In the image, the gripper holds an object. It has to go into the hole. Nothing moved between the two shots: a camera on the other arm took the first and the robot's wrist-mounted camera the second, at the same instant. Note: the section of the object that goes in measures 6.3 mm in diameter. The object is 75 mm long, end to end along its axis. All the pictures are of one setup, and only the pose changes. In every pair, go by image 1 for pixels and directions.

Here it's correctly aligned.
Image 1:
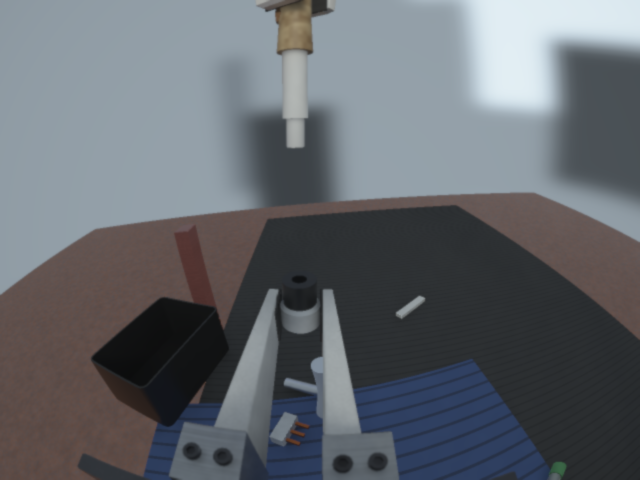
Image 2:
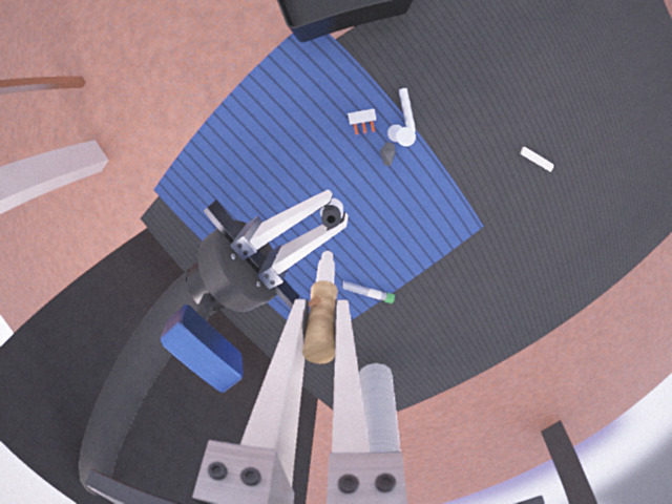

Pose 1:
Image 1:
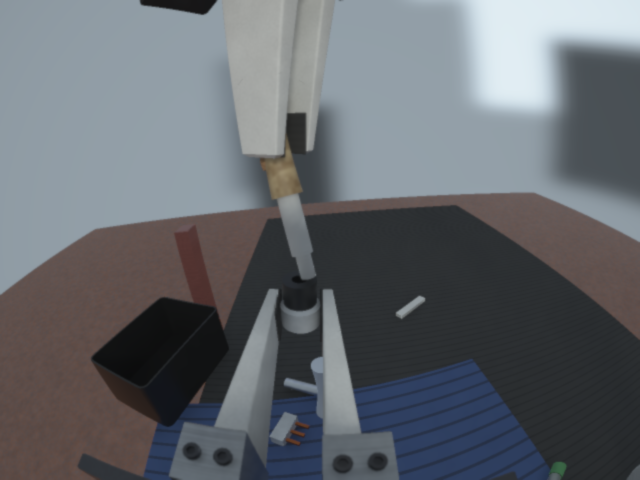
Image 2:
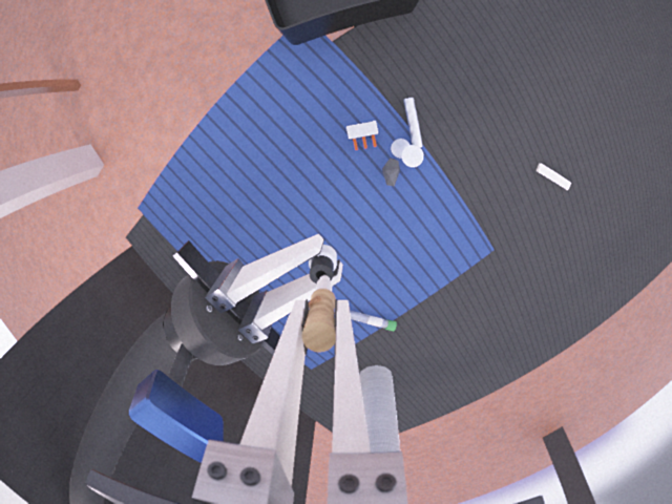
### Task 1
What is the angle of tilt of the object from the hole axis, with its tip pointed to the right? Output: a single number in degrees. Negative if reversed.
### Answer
13

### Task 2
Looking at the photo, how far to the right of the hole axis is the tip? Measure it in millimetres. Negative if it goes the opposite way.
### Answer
4
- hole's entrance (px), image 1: (299, 279)
